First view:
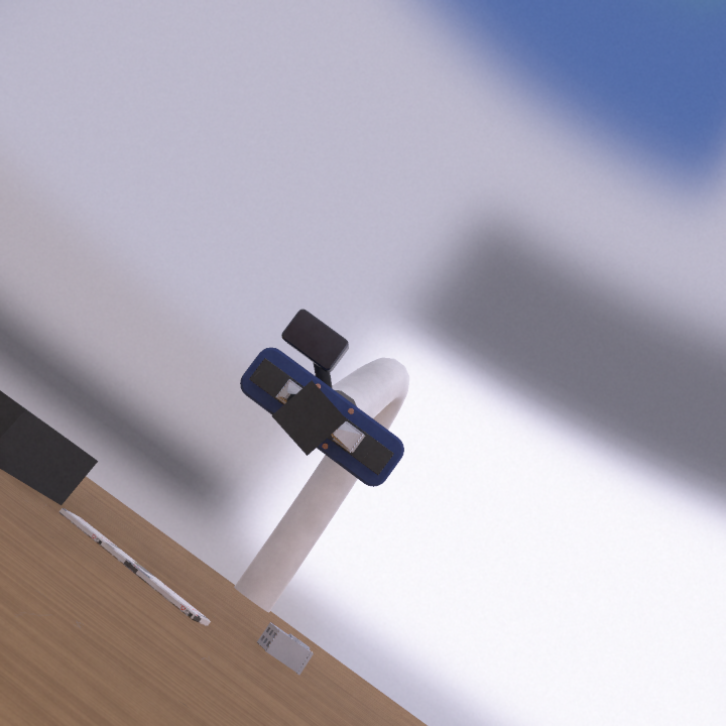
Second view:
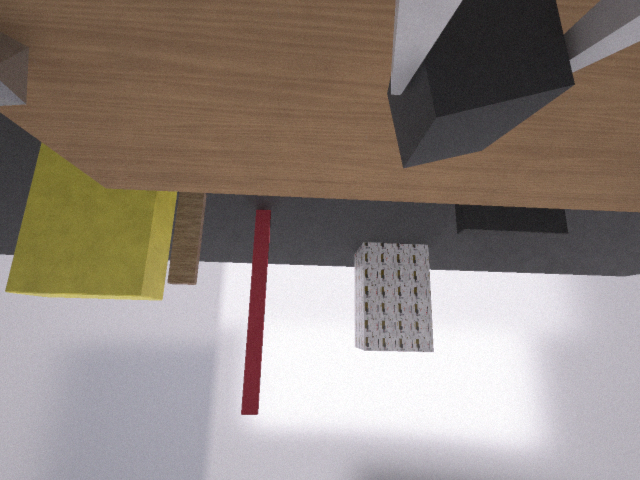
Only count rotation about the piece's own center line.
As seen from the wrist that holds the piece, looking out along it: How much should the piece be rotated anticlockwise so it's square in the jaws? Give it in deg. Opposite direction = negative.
-12
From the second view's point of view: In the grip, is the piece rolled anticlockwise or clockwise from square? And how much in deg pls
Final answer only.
12° anticlockwise
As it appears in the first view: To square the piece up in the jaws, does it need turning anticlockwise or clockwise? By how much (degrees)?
12° anticlockwise
